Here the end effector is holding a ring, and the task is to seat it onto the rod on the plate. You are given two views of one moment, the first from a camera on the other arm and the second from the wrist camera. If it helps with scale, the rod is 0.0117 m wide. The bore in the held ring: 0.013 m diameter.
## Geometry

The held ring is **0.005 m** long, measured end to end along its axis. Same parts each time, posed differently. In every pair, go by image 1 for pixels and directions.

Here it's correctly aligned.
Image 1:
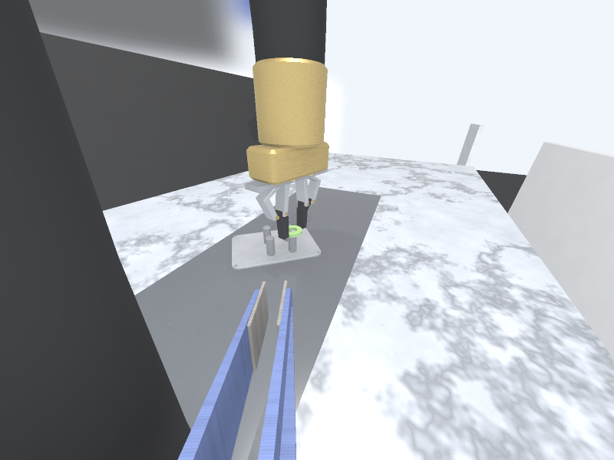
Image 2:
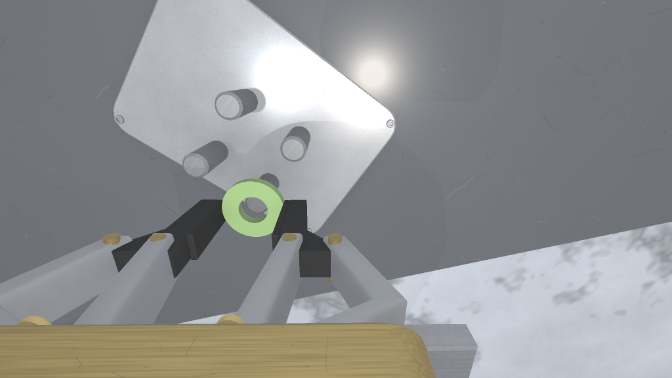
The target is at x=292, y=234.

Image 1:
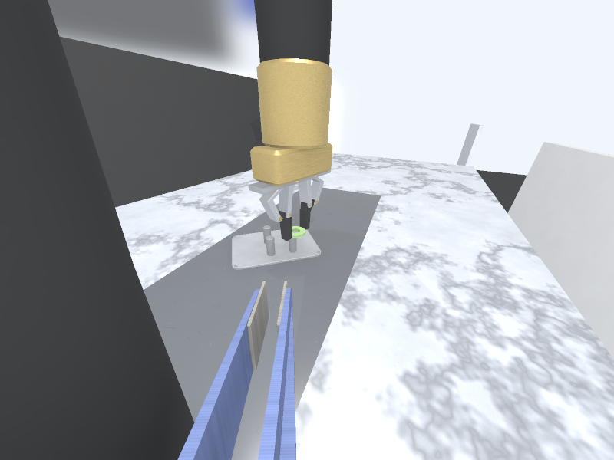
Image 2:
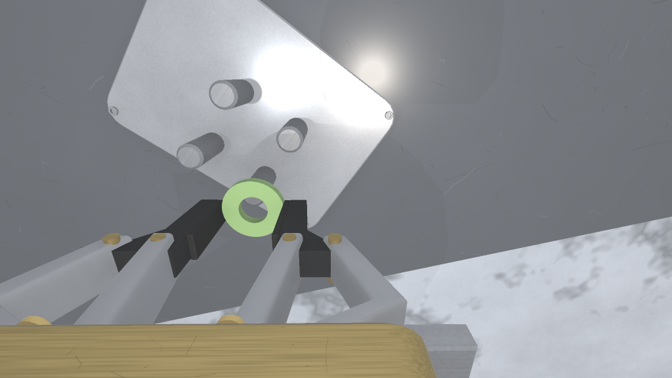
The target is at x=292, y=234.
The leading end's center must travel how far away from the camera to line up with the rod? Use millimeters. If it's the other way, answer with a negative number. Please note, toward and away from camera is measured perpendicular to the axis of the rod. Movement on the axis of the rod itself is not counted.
1.9
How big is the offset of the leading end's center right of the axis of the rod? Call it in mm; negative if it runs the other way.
4.2
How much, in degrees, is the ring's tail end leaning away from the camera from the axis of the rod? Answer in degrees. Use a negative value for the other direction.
0

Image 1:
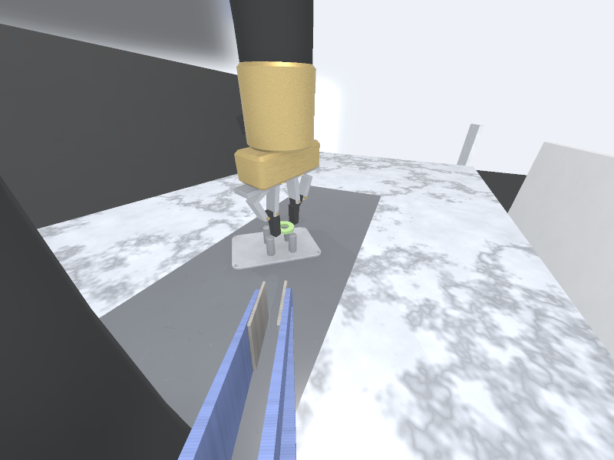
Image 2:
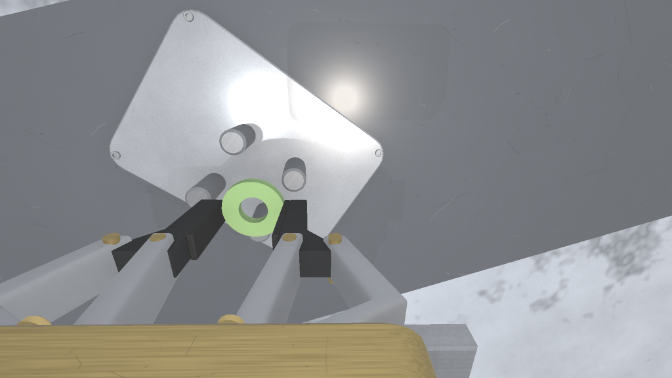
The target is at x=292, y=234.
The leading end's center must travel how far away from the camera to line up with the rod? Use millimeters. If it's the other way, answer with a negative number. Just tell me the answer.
-10.7
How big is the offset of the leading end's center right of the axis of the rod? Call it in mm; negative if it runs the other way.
-11.1
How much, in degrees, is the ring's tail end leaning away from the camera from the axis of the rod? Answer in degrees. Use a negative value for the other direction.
-6

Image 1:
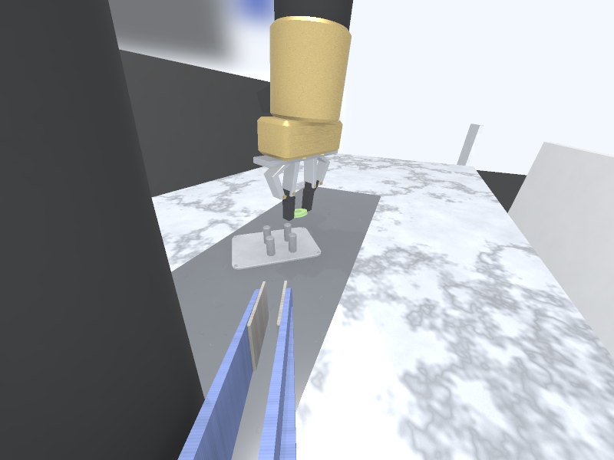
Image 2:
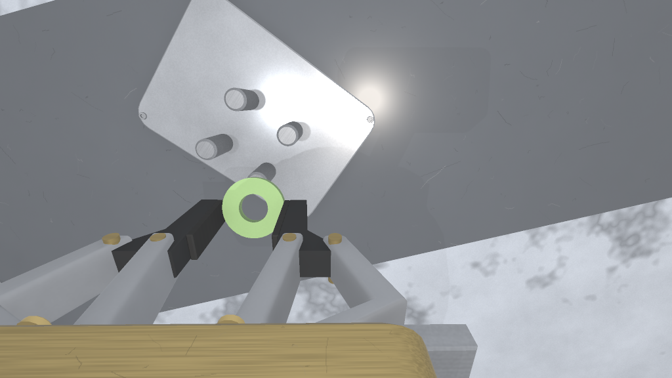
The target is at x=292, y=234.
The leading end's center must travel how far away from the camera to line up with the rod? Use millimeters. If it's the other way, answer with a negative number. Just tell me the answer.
-2.7
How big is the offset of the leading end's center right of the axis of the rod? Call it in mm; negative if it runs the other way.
7.1
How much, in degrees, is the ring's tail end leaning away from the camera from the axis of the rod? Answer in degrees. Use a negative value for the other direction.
8

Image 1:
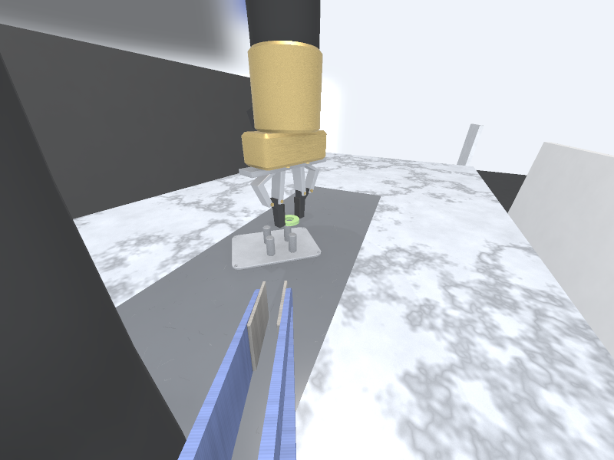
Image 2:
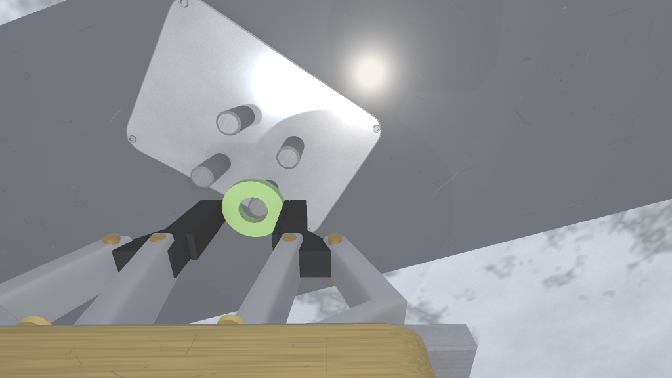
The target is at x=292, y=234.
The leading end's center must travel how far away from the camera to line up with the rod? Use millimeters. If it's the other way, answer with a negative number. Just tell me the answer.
-8.3
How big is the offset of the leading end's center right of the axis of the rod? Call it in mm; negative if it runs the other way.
-3.9
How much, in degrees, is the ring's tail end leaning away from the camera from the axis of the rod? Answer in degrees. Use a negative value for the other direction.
0
